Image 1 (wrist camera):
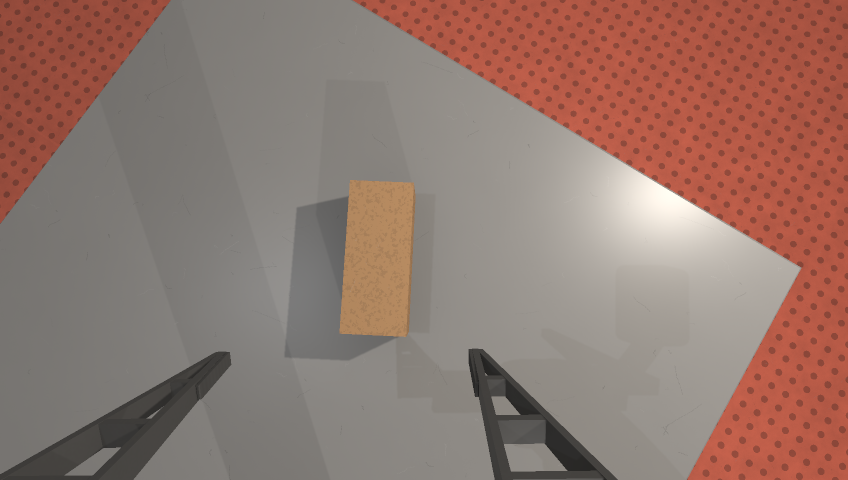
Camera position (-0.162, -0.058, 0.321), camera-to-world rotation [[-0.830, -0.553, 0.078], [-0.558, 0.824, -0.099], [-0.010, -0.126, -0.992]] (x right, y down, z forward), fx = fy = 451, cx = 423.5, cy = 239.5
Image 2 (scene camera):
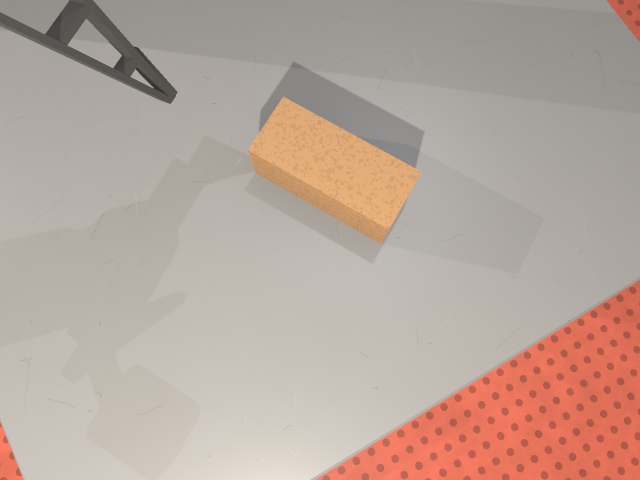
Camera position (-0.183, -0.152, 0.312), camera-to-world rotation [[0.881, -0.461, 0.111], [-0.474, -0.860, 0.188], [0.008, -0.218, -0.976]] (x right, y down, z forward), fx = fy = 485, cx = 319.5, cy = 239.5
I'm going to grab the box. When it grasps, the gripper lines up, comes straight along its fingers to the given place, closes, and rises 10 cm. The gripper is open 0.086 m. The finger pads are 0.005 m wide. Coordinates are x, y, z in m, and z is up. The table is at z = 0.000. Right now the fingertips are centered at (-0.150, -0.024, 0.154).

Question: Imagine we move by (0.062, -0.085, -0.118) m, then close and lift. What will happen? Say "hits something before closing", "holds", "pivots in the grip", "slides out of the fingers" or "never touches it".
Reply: never touches it

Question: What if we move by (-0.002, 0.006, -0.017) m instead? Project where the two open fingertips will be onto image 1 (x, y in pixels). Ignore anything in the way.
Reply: (243, 367) and (460, 365)

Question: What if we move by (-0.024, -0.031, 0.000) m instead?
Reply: (334, 323) and (570, 320)

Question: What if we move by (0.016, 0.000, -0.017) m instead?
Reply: (217, 329) and (430, 326)

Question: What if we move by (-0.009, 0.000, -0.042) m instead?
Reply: (287, 357) and (477, 355)

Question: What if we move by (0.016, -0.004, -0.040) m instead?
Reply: (247, 318) and (436, 316)

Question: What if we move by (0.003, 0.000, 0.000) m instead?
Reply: (224, 353) and (462, 351)

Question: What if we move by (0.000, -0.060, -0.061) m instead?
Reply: (353, 241) and (522, 239)
